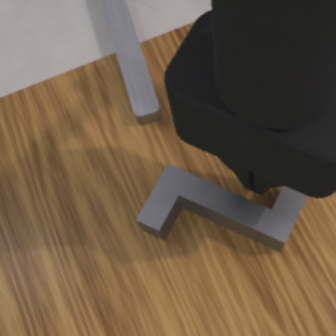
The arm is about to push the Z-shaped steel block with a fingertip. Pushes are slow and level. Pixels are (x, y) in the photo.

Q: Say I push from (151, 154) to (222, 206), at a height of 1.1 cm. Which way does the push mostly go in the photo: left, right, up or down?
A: right

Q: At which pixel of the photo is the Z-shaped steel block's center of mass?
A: (225, 208)

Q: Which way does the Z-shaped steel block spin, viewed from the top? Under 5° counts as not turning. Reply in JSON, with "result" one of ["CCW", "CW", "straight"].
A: {"result": "straight"}
